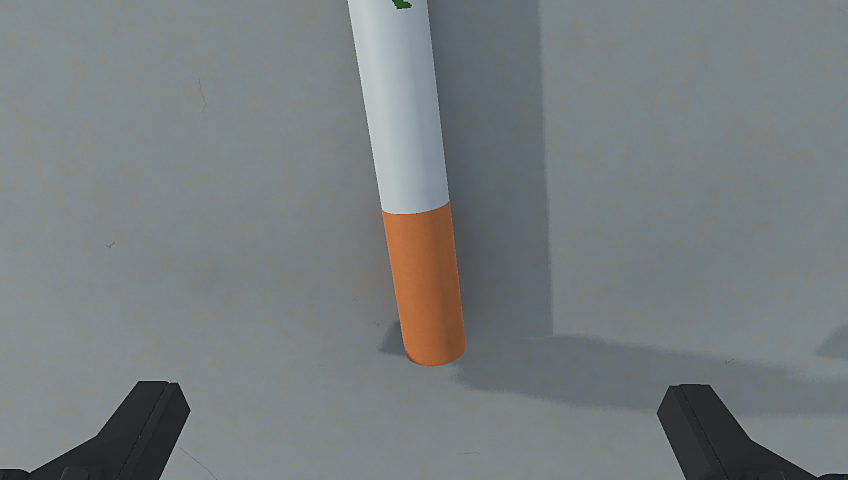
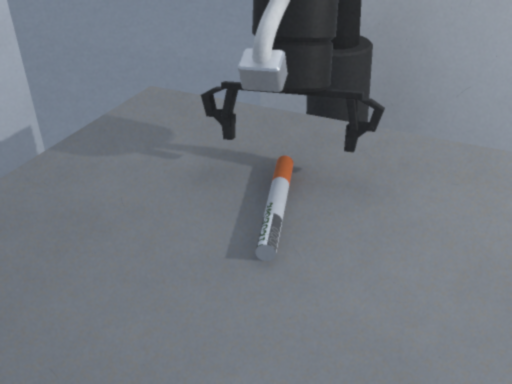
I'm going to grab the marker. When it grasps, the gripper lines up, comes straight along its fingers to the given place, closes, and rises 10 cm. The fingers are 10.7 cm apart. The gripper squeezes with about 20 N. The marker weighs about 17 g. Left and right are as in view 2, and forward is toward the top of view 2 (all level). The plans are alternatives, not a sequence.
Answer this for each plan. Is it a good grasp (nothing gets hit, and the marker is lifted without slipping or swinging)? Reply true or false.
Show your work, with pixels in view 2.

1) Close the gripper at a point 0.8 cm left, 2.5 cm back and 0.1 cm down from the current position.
Open fingertips: (224, 152) and (339, 165)
Their height above the table: 2.7 cm
Way in: clear.
Between the pads: nothing. They close 1.0 cm short of it.
Answer: false

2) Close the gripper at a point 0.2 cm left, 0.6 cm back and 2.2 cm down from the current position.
Open fingertips: (233, 162) and (342, 174)
Their height above the table: 0.6 cm
Way in: clear.
The fingers overlap it by 1.1 cm from their tips.
Width at the pads: 1.6 cm
Once gripped, the pads press on it about 5° from head-on.
Weight: about 17 g
Center of mass: (276, 202)
The pads can hold that.
Answer: true

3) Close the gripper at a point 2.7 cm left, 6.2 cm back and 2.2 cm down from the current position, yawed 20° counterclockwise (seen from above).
Open fingertips: (199, 205) and (321, 196)
Their height above the table: 0.7 cm
Way in: clear.
The fingers overlap it by 1.1 cm from their tips.
Width at the pads: 1.6 cm
Once gripped, the pads press on it about 5° from head-on.
Weight: about 17 g
Center of mass: (276, 202)
The pads can hold that.
Answer: true
